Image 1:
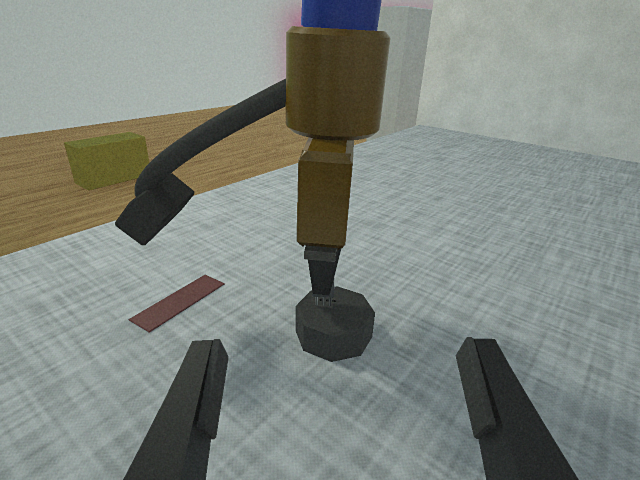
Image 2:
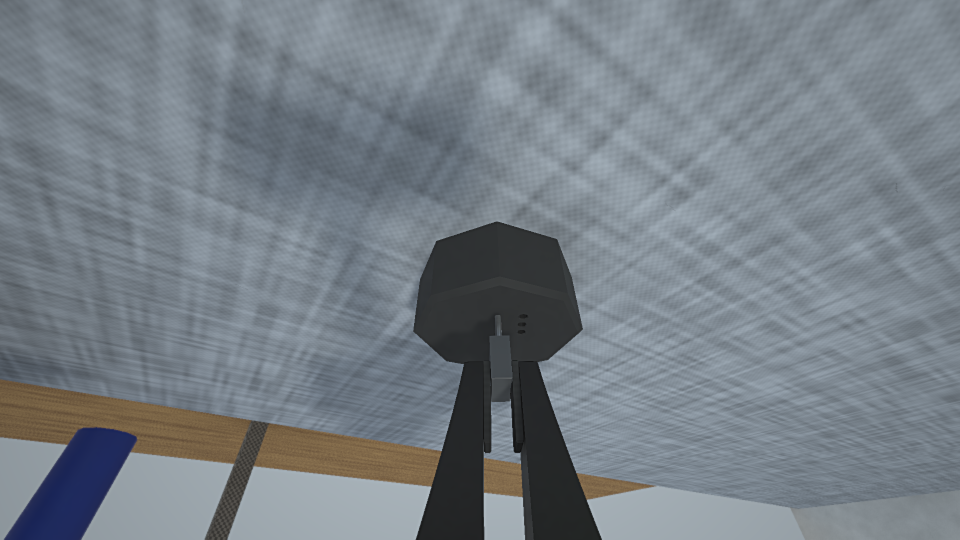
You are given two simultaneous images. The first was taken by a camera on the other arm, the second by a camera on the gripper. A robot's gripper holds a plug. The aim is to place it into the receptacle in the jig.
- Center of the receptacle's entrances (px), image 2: (522, 325)
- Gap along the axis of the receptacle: 1.8 mm
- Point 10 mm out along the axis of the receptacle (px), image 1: (328, 290)
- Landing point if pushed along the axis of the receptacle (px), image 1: (323, 306)
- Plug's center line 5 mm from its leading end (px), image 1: (323, 299)

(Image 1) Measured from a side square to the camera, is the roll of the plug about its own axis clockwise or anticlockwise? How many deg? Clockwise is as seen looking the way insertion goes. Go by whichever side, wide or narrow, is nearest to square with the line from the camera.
Clockwise, 5°
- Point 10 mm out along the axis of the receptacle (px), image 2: (524, 350)
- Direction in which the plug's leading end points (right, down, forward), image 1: [0.00, 0.89, 0.45]
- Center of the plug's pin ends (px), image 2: (497, 325)

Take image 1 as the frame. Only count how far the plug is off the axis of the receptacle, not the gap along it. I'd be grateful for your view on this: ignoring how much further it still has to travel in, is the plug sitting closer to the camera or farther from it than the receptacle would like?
closer

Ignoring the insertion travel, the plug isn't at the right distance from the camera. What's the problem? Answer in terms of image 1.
It's too close to the camera.
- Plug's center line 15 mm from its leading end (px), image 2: (499, 365)
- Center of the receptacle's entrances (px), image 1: (327, 300)
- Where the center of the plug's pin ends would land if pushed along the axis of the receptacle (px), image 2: (497, 320)

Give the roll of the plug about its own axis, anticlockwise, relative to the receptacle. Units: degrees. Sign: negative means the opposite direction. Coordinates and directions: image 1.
0
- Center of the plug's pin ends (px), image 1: (323, 304)

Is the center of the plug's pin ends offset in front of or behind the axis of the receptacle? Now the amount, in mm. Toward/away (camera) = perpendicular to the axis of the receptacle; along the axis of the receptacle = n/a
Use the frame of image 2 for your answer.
In front, 3.6 mm
